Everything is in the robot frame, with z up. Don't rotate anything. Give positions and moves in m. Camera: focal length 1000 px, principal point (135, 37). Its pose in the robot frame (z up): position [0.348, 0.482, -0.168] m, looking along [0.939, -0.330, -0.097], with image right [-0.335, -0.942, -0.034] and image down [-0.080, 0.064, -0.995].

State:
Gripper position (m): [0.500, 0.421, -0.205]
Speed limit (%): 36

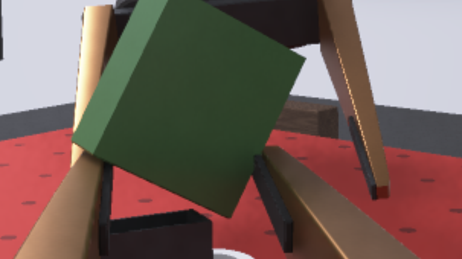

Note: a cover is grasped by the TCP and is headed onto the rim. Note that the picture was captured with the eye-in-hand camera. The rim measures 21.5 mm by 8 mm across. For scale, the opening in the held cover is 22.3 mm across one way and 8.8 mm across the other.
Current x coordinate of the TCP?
0.500
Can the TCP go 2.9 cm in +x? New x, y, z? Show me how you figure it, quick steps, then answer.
Now at [0.500, 0.421, -0.205]
Move by [0.029, 0.000, 0.000]
x: 0.500 + 0.029 = 0.529
y: 0.421 + 0.000 = 0.421
z: -0.205 + 0.000 = -0.205
Final answer: [0.529, 0.421, -0.205]
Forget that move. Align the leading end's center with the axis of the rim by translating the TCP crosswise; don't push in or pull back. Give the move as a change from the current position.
[-0.001, 0.002, 0.000]
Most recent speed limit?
36%
